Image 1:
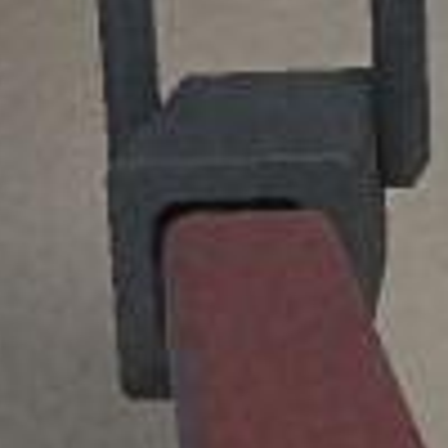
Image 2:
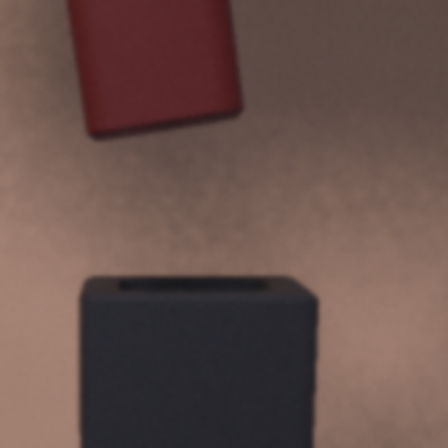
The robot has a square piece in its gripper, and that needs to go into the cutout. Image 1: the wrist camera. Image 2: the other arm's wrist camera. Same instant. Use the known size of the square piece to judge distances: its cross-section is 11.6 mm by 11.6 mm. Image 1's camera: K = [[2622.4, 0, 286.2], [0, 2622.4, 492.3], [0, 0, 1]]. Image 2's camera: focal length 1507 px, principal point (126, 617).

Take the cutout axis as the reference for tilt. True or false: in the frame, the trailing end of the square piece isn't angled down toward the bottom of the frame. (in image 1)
False

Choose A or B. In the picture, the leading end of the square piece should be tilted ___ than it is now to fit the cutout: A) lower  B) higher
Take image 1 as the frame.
A

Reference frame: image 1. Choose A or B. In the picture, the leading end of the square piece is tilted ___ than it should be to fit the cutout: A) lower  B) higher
B

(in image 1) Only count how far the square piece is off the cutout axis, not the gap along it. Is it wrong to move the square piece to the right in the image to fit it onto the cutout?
Yes

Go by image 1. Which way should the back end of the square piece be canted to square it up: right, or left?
It should be canted left.

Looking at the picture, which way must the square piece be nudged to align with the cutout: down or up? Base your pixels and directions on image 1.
Down

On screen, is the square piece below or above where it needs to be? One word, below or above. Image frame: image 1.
above
